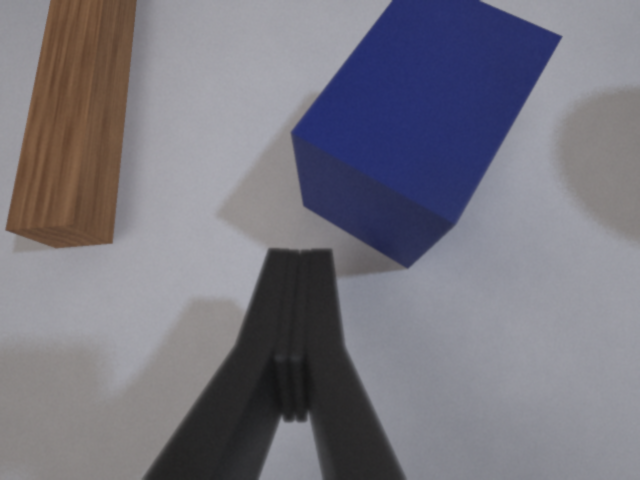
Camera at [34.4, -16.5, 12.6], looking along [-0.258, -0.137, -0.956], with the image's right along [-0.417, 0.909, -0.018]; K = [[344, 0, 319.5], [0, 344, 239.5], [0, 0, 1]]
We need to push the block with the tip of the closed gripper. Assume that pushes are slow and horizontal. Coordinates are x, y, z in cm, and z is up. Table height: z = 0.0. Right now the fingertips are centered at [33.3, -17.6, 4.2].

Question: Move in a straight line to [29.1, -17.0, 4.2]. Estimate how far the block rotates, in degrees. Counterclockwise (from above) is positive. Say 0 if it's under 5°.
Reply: 0
